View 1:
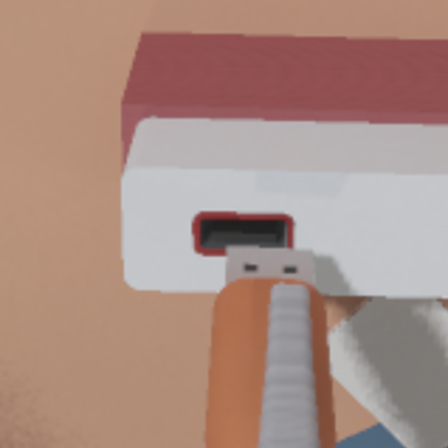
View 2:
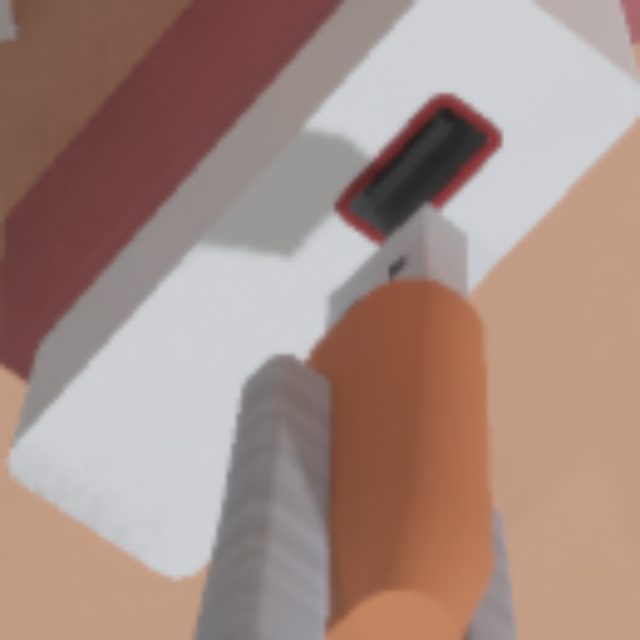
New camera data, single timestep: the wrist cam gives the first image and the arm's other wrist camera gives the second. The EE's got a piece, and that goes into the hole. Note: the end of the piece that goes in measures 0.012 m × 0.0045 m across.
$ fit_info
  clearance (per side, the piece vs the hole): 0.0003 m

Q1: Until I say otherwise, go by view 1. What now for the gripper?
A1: Turn the piece 2° counterclockwise, as seen from its back end. Shift the piece 3.9 mm left and 1.1 mm away from the camera. Then push it straight in.

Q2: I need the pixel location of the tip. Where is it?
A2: (269, 260)

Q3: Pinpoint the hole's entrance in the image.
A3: (243, 234)

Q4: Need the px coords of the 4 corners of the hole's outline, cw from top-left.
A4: (200, 217), (287, 220), (286, 251), (200, 248)

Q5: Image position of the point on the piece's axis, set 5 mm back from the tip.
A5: (269, 280)

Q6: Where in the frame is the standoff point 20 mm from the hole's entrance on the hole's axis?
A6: (237, 312)

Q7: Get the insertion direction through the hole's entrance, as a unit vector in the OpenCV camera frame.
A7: [0.00, -0.38, 0.92]

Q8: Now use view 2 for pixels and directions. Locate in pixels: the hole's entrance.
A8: (418, 173)

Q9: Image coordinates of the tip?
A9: (396, 265)

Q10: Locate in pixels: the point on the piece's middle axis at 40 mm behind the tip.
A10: (386, 609)

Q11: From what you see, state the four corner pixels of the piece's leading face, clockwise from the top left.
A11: (325, 297), (426, 200), (469, 234), (368, 329)

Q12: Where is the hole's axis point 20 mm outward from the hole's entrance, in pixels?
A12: (420, 303)

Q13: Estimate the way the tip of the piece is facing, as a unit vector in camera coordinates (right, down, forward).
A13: [0.02, -0.40, 0.92]

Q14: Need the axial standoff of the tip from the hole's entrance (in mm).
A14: 8.6 mm

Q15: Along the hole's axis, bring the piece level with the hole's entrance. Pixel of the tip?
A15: (396, 211)

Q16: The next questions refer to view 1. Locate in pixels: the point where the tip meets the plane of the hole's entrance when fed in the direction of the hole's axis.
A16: (270, 229)

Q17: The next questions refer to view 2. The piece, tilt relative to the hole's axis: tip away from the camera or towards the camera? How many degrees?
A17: Towards, 1°
